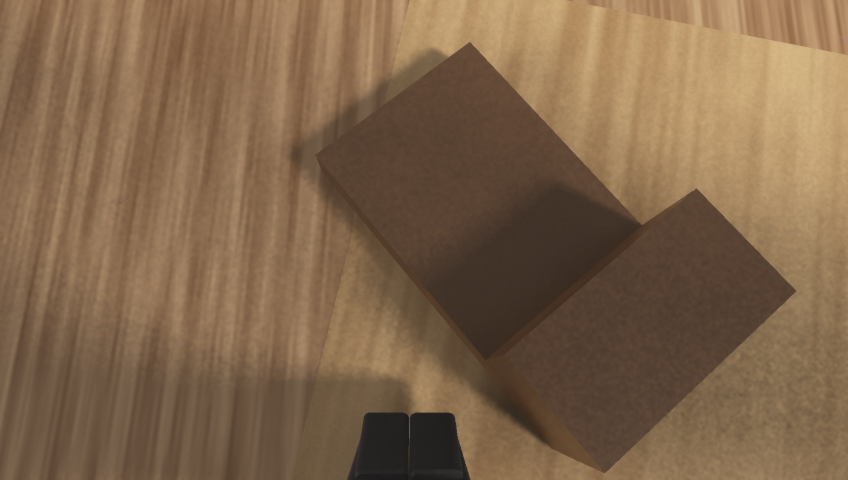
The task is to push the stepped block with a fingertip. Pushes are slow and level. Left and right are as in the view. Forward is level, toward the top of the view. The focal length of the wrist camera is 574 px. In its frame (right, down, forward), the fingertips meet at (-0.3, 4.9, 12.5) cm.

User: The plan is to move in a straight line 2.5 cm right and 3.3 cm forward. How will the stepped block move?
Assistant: It slides along with almost no turn.

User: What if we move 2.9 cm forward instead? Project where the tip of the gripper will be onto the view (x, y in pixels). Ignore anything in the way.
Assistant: (409, 328)

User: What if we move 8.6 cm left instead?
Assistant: (5, 465)

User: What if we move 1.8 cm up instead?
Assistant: (408, 477)
